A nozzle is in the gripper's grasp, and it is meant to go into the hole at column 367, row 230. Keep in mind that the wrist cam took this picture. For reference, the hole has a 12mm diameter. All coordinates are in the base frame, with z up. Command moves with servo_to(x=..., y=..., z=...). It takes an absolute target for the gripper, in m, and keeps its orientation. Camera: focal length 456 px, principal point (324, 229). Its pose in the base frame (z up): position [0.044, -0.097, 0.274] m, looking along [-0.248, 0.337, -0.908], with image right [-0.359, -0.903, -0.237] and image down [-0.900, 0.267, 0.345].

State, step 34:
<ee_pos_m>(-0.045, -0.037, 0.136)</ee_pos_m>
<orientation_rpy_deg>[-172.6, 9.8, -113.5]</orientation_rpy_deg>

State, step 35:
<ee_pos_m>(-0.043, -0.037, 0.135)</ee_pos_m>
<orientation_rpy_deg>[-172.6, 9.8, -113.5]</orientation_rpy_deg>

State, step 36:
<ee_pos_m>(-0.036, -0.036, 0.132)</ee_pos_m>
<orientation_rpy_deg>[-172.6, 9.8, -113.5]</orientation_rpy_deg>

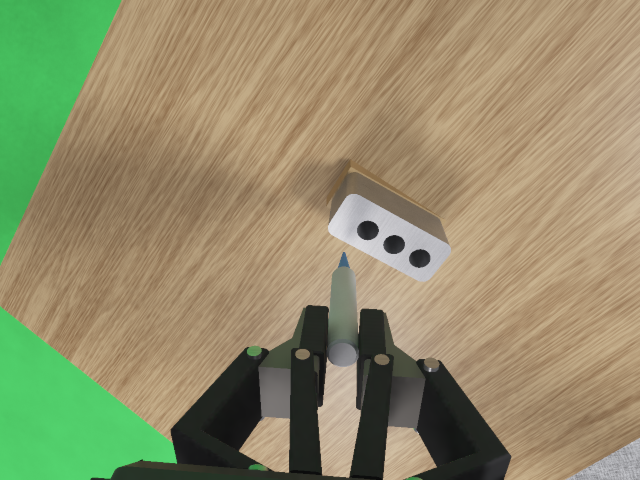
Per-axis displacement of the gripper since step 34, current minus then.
(0.009, 0.001, -0.004)
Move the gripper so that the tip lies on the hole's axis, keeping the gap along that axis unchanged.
servo_to(x=-0.031, y=-0.052, z=0.131)
